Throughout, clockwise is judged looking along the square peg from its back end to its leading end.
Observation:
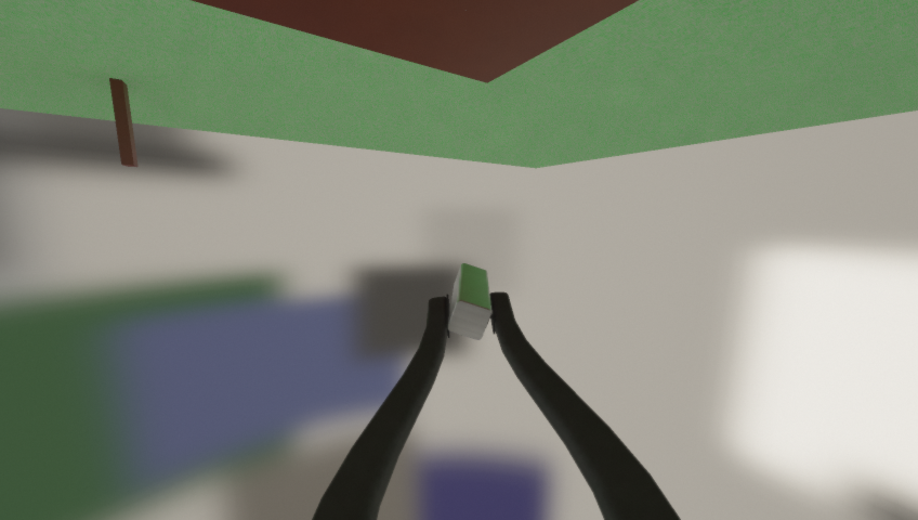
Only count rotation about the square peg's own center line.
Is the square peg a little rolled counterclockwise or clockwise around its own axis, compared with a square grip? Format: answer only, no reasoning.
clockwise
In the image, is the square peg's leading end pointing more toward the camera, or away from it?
away
